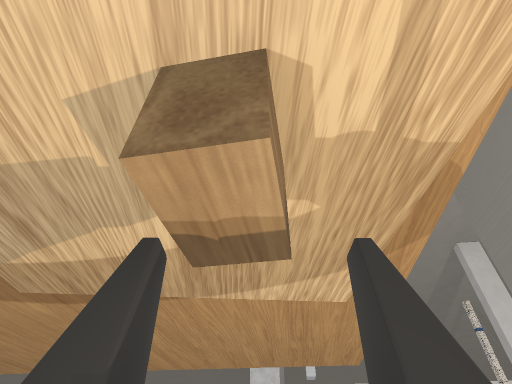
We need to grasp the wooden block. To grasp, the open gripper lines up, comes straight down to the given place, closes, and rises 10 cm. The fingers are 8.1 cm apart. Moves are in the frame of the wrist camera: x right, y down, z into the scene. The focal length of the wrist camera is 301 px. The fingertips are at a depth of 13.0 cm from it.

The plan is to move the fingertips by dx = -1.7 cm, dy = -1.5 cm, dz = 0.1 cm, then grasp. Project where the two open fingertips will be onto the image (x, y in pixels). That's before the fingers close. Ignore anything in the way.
(125, 213) and (311, 213)

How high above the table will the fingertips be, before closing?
6.5 cm

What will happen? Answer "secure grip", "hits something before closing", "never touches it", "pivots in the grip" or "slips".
secure grip
